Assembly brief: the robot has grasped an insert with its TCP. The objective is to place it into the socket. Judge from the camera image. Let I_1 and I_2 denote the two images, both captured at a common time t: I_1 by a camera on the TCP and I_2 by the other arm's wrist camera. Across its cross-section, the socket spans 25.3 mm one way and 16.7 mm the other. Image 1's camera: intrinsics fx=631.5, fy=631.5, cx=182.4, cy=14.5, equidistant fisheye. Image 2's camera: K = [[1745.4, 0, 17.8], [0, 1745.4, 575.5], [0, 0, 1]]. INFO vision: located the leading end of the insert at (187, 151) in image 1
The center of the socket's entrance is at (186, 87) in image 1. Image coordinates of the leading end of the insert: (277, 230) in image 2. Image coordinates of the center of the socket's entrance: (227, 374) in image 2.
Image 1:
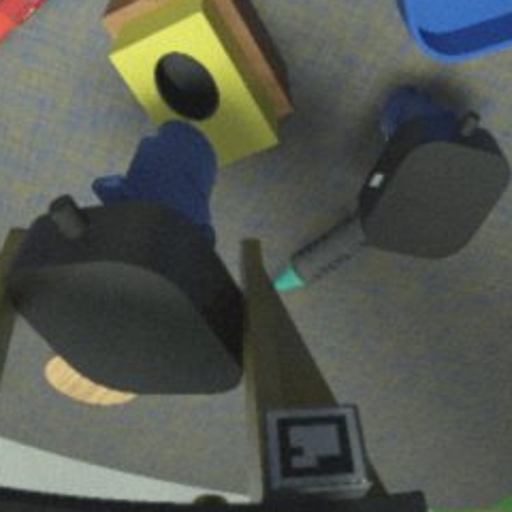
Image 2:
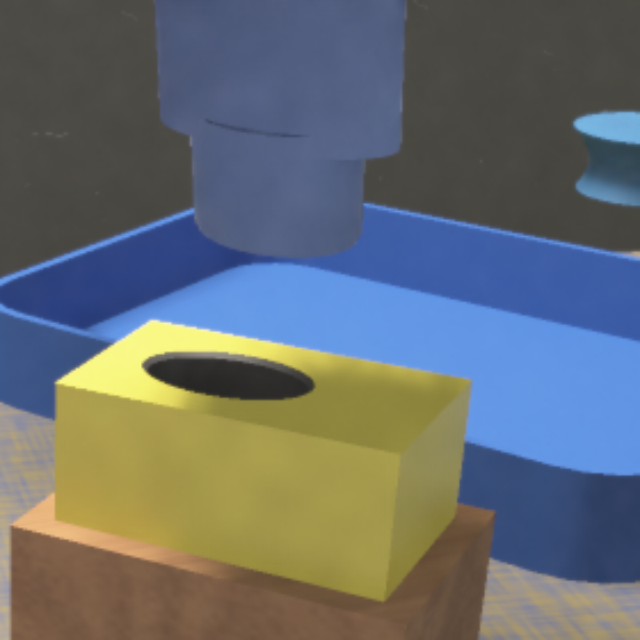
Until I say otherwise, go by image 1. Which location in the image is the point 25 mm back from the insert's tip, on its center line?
(166, 213)
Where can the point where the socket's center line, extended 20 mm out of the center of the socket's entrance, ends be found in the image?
(182, 123)
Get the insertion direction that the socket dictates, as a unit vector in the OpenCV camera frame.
[0.07, -0.41, 0.91]
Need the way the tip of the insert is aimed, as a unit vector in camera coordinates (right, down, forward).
[0.23, -0.48, 0.85]
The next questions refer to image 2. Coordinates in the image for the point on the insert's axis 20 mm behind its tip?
(276, 93)
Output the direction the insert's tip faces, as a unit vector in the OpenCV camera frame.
[0.09, 0.80, 0.59]
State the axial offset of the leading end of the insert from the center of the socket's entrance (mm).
23.5
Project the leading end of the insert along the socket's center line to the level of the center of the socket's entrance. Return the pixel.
(265, 387)
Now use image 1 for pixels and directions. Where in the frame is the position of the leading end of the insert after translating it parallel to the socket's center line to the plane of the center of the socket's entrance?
(192, 106)
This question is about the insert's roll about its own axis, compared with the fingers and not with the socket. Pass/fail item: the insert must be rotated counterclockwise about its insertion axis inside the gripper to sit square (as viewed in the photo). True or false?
False
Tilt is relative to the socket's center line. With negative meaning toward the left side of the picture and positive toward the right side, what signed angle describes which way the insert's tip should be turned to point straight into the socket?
-9°
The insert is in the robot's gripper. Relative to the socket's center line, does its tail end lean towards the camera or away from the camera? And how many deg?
6 degrees away
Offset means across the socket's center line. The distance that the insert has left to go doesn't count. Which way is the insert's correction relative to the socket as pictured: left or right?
Left
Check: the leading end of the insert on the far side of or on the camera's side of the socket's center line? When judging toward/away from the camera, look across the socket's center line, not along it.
far side
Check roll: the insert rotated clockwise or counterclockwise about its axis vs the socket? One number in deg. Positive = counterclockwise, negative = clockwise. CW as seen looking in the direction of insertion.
-5
